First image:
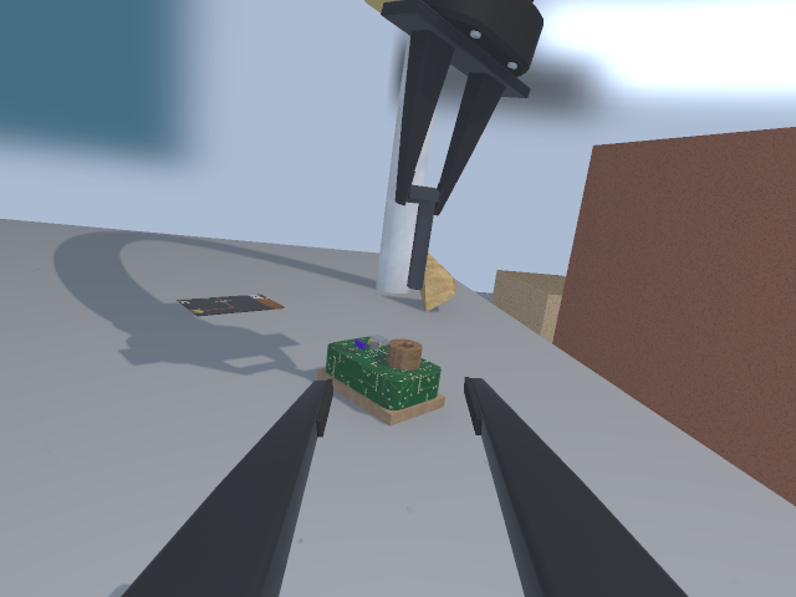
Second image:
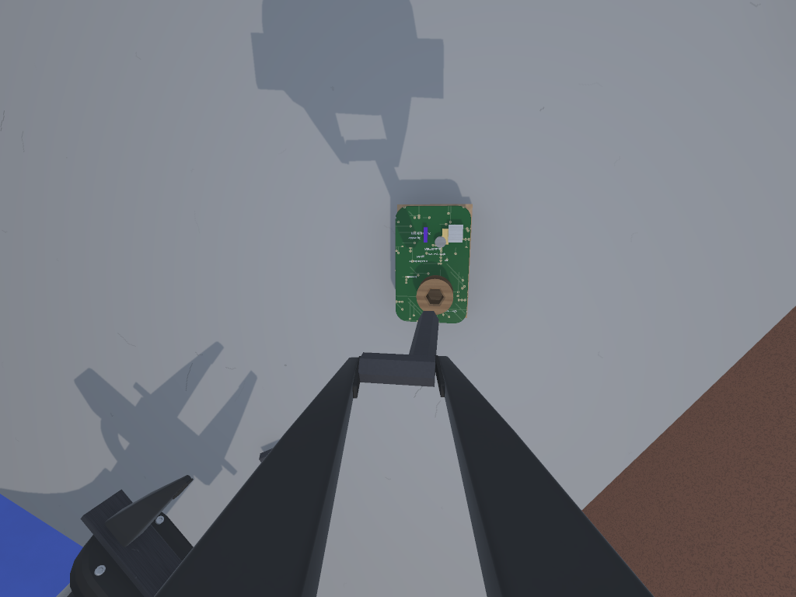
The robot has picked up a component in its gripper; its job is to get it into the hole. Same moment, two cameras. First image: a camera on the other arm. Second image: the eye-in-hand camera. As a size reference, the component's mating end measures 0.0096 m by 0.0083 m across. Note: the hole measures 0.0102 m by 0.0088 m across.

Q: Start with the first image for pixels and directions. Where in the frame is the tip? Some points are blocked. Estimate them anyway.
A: (414, 288)

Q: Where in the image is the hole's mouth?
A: (405, 344)

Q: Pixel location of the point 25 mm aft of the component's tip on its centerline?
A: (420, 245)

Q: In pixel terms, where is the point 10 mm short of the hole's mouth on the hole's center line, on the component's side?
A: (407, 328)

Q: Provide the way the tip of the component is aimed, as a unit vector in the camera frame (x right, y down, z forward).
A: [-0.14, 0.96, 0.23]

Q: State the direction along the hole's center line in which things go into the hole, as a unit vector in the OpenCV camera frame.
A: [-0.12, 0.97, 0.23]

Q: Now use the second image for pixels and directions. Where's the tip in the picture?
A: (428, 319)

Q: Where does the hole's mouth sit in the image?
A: (434, 297)

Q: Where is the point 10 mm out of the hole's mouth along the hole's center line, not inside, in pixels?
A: (433, 301)

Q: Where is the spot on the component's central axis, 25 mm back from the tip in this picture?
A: (425, 338)

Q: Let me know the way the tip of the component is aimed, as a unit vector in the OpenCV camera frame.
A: [0.14, -0.24, 0.96]

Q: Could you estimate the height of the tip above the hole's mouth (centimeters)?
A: 3.61

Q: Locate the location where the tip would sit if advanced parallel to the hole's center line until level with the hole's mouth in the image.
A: (432, 300)

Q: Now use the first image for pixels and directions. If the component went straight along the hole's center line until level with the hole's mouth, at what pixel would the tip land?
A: (406, 346)

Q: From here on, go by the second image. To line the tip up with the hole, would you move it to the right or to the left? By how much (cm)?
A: 0.12 cm right

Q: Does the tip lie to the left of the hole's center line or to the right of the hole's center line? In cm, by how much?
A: 0.12 cm left

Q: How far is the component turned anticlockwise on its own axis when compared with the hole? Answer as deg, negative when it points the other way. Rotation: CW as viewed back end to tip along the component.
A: 0

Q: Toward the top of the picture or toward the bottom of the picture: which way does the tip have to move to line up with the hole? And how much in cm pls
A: 0.22 cm up

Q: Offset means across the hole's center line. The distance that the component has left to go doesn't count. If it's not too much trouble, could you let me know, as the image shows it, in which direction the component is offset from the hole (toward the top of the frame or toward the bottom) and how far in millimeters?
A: Toward the bottom of the frame, 2.2 mm
